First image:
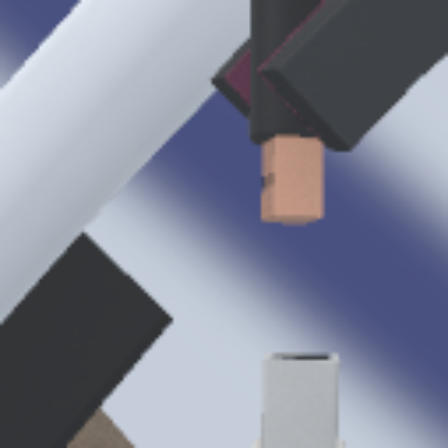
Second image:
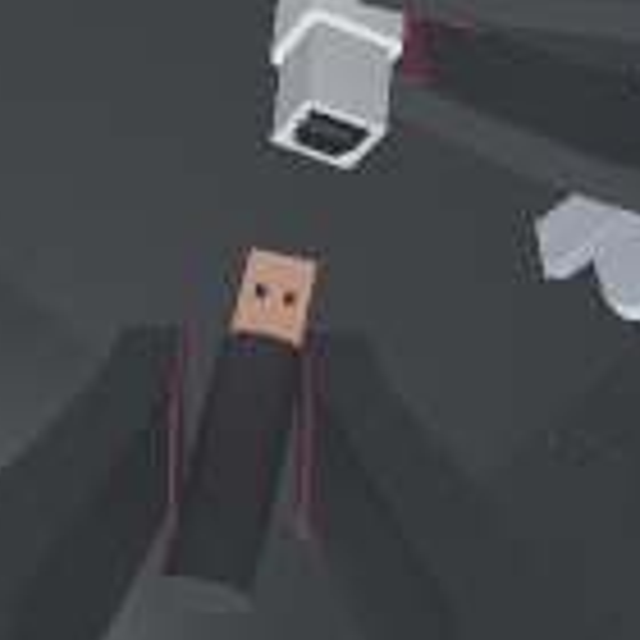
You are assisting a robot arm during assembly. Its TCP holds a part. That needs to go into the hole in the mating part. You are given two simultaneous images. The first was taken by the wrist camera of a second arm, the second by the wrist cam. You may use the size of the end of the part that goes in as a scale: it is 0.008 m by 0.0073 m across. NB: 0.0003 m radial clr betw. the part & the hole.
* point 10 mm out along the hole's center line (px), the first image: x=302, y=288
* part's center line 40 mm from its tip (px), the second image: x=208, y=576
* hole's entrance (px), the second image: x=328, y=135
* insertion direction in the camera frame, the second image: [0.14, -0.82, 0.56]
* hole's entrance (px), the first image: x=301, y=356
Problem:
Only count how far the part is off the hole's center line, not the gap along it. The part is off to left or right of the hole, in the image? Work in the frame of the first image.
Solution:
Left
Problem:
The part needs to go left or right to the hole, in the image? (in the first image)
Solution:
Right
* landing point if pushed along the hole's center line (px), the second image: x=297, y=133
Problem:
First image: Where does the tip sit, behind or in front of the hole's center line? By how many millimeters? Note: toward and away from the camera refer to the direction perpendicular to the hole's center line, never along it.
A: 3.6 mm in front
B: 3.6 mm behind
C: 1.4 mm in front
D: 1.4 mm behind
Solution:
B
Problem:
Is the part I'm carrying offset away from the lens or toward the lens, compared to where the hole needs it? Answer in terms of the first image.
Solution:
It's offset away from the lens.
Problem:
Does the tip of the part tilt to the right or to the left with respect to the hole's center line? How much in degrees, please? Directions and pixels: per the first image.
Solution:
right, 1°
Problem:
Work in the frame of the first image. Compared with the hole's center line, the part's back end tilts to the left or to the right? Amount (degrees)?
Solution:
left, 1°
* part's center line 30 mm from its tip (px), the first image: x=291, y=28
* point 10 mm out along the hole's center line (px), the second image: x=322, y=200
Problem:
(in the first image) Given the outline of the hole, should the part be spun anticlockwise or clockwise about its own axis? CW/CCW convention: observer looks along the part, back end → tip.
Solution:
clockwise
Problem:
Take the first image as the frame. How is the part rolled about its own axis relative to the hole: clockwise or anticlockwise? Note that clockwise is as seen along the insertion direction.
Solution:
anticlockwise
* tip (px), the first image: x=290, y=220
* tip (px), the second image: x=281, y=269
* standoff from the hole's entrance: 20.2 mm
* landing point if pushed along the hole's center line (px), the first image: x=288, y=354
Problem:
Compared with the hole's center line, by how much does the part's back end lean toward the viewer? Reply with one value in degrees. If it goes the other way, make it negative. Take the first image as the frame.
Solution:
-5
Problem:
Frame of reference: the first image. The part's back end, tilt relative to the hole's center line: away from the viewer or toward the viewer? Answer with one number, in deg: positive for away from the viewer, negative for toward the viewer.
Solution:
5
